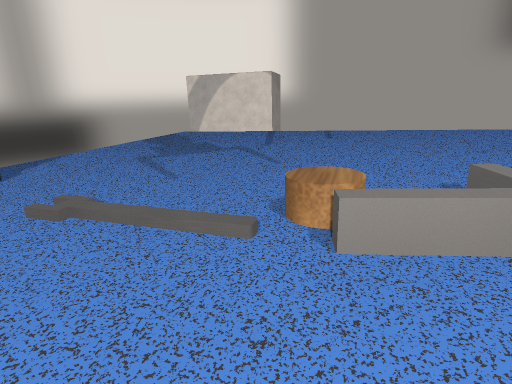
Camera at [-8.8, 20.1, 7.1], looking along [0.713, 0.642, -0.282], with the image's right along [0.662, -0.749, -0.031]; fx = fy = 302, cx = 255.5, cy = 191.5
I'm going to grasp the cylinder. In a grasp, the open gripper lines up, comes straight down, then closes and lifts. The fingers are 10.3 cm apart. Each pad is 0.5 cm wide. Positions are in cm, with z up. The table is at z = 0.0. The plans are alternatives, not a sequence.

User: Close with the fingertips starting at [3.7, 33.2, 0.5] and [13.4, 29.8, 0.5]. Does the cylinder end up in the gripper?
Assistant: No

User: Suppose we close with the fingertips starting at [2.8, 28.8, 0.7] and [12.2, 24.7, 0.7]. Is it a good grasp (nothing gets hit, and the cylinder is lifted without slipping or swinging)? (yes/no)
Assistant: no

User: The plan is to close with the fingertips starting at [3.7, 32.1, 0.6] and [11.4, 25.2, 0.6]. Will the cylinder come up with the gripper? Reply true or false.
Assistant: true

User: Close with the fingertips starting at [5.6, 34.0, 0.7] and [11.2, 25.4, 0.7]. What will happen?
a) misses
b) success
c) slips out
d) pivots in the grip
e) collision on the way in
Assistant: b
